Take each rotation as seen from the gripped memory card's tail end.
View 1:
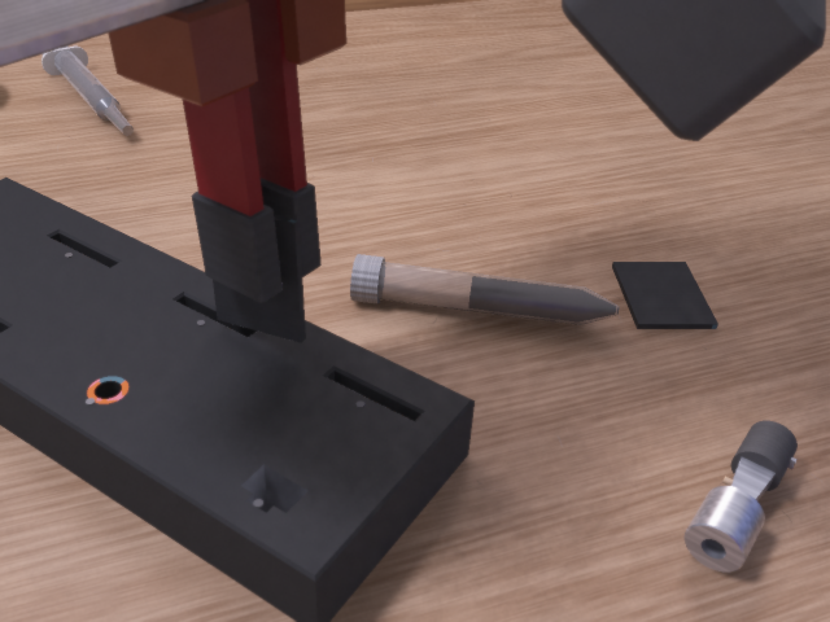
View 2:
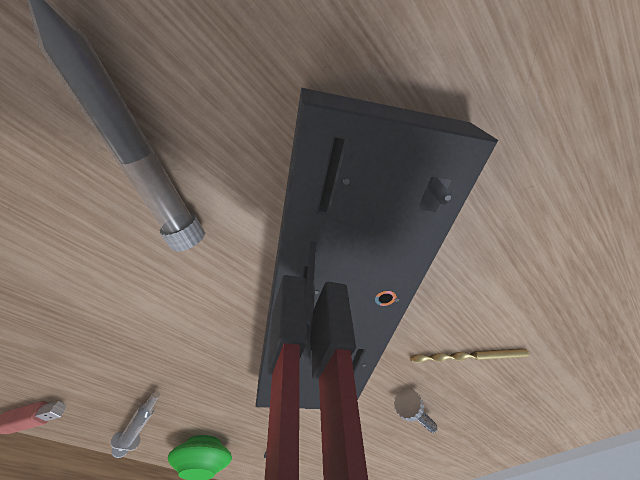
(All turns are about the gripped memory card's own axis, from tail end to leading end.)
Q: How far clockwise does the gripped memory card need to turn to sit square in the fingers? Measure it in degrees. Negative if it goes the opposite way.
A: 14.2
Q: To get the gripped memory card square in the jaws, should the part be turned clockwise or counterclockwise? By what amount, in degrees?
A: clockwise, 14.2°
